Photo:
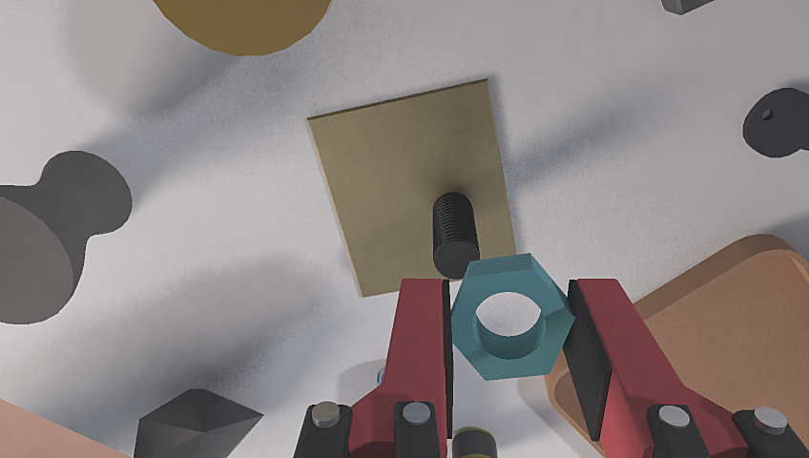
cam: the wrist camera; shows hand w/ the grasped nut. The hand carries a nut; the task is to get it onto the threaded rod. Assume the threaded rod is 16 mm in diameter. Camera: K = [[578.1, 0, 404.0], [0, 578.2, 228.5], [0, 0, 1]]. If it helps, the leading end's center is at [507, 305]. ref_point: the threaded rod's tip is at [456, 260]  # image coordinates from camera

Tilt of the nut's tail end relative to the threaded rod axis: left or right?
Left
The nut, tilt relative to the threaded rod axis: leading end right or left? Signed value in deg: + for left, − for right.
-4
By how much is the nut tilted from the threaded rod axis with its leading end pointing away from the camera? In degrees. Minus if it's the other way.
15
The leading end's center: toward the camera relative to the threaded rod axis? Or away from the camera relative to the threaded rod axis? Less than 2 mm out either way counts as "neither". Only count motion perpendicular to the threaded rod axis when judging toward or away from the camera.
Toward
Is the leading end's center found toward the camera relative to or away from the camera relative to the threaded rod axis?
Toward
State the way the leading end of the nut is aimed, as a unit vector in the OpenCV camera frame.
[0.16, -0.22, 0.96]
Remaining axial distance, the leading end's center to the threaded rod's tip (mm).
46 mm
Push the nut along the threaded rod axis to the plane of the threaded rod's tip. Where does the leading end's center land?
[490, 224]
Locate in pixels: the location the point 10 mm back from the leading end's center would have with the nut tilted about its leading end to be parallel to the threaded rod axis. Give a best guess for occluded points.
[512, 329]
